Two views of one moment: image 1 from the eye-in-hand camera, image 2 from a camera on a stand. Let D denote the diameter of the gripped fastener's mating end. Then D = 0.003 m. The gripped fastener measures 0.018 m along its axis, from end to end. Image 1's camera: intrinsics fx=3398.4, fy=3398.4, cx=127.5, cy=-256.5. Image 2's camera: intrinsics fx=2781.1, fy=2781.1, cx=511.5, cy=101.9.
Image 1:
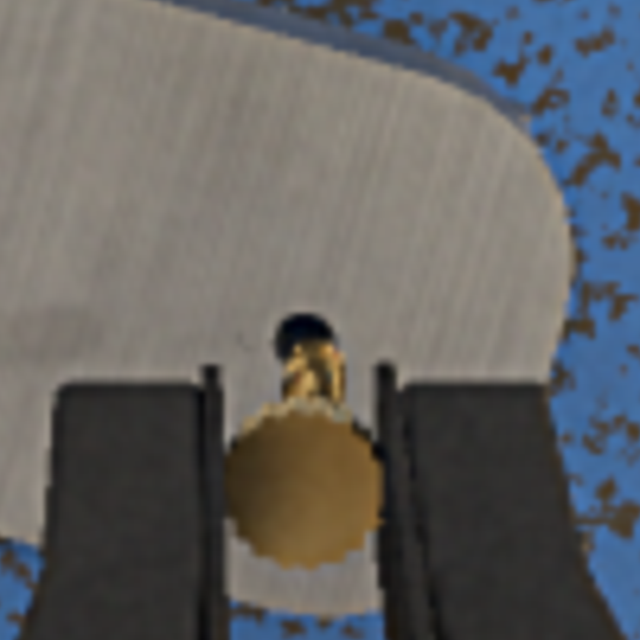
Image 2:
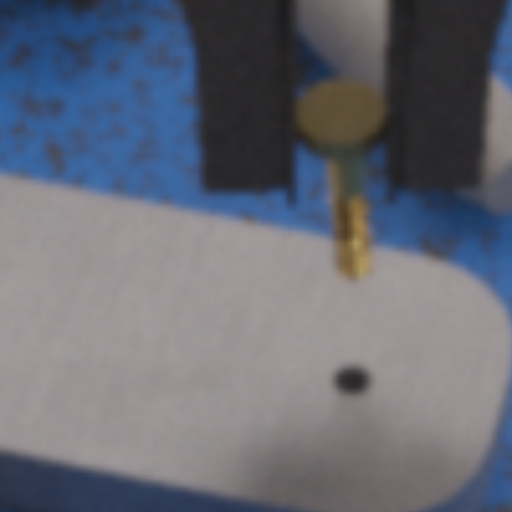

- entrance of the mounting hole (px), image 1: (304, 343)
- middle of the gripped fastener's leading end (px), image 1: (315, 369)
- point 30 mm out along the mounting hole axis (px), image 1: (330, 542)
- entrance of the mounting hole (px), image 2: (352, 380)
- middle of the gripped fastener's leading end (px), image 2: (354, 267)
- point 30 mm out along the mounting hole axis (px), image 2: (357, 123)
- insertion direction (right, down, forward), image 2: [-0.05, 0.72, 0.69]
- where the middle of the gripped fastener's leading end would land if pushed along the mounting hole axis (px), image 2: (352, 361)
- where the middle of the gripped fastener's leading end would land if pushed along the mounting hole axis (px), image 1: (306, 304)
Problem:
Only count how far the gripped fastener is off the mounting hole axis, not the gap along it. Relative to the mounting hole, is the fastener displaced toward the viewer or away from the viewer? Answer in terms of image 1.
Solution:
Toward the viewer
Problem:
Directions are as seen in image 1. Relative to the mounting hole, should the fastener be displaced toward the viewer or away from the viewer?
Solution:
Away from the viewer
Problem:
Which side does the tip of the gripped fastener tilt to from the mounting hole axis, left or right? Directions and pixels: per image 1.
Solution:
right
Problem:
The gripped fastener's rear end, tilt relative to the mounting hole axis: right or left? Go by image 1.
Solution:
left
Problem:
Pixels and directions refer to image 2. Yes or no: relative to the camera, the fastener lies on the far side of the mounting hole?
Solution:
Yes
